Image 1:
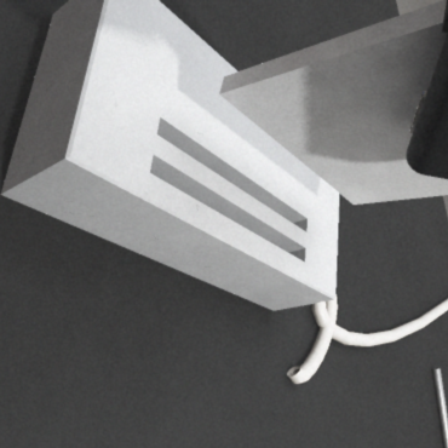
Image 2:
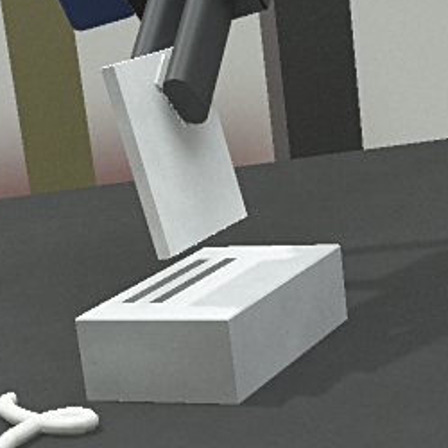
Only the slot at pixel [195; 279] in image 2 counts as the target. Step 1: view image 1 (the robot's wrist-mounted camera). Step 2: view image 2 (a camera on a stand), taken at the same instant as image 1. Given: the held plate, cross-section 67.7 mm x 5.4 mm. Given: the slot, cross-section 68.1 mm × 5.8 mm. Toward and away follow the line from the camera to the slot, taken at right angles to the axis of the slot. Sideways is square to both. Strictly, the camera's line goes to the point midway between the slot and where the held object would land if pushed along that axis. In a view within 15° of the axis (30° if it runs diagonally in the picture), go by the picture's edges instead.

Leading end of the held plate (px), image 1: (298, 150)
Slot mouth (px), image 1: (244, 183)
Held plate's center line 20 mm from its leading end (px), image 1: (351, 140)
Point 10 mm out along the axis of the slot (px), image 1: (268, 174)
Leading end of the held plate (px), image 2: (205, 237)
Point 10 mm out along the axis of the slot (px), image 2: (192, 254)
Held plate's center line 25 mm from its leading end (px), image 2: (186, 173)
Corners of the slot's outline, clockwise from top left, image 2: (148, 302), (225, 258), (238, 258), (162, 302)
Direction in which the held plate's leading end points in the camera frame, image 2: [0.28, 0.94, 0.21]
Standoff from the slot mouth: 17.5 mm
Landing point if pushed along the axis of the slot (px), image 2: (210, 282)
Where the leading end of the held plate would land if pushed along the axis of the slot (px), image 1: (256, 167)
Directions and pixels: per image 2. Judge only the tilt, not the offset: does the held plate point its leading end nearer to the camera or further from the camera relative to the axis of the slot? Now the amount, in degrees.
5 degrees nearer
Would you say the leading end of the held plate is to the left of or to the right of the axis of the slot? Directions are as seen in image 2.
Right
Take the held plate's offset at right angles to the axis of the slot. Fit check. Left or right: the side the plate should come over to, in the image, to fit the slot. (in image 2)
Left
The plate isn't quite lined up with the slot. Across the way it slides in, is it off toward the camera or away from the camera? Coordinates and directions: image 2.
toward
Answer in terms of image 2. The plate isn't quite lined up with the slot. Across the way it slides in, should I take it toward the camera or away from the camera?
away
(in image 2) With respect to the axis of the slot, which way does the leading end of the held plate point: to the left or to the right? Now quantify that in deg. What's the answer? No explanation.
9 degrees right
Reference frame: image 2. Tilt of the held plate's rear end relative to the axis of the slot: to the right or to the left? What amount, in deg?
9 degrees left
